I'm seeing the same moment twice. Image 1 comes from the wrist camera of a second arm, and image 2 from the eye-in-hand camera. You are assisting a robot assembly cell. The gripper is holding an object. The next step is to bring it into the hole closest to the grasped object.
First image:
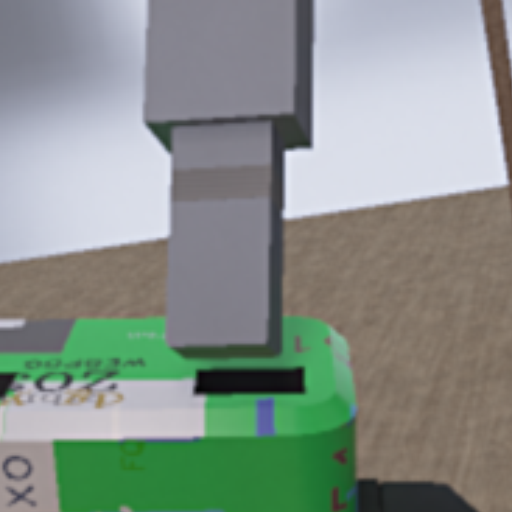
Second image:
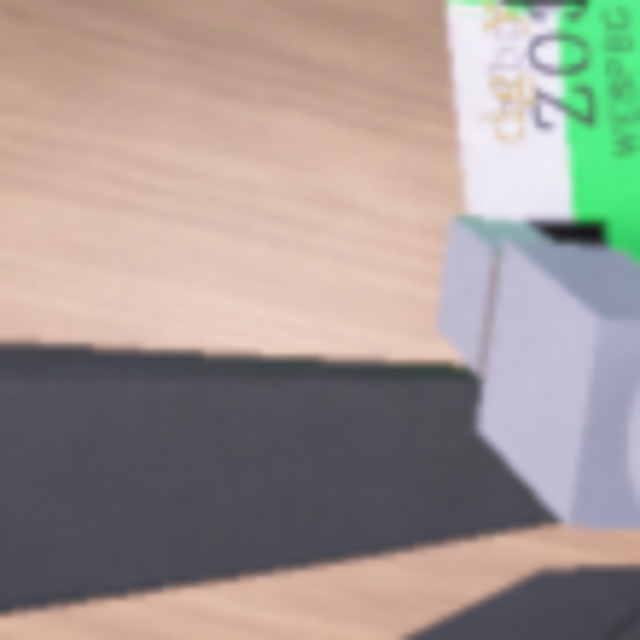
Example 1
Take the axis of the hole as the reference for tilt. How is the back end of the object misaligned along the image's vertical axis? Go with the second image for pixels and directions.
Tilted down

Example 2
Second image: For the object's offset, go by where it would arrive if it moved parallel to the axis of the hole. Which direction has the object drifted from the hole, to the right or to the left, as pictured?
It has drifted to the left.

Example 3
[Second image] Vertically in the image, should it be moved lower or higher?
Lower

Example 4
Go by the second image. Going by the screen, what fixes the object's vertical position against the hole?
Bring it lower

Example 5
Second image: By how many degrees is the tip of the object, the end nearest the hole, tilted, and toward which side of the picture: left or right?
33° to the left

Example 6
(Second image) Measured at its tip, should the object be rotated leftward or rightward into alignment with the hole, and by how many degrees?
Rightward, 33°

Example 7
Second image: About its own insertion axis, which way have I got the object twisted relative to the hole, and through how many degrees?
Clockwise, through 13 degrees.

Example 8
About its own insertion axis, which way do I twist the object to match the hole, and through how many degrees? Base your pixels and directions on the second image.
Counterclockwise, through 13 degrees.

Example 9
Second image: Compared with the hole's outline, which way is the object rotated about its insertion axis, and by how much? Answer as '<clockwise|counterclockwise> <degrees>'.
clockwise 13
